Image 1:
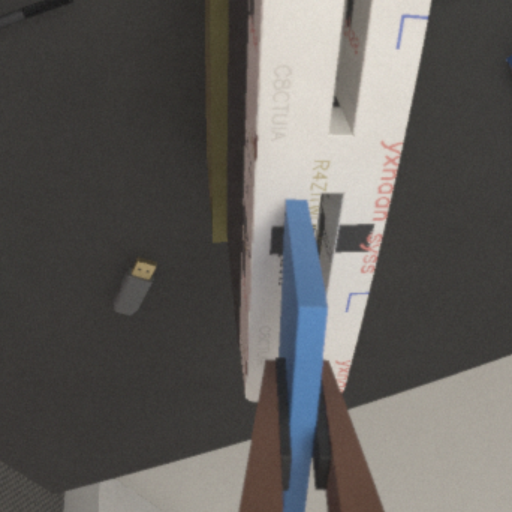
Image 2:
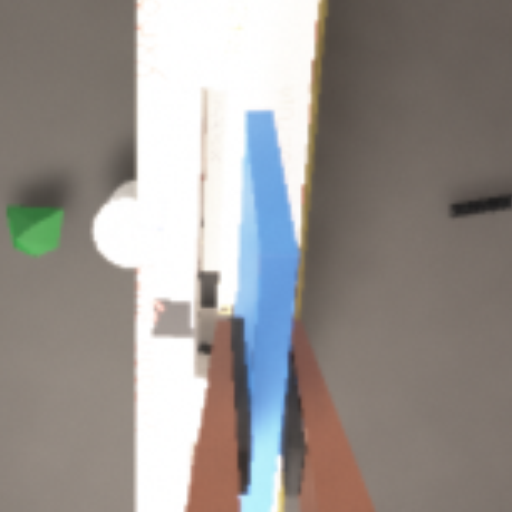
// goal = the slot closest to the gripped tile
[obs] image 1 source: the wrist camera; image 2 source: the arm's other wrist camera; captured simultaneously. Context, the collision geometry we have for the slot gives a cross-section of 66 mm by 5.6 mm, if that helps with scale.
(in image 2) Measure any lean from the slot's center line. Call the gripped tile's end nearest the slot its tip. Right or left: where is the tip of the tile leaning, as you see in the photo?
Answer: left
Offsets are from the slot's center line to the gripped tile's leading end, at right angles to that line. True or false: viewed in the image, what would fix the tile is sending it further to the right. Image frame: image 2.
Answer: False
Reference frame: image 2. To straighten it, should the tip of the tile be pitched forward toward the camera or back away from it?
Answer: The tip should be pitched back away from the camera.
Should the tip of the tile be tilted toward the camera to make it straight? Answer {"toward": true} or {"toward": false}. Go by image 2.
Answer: {"toward": false}
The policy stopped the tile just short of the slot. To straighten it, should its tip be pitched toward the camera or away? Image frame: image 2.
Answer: Its tip should be pitched away from the camera.
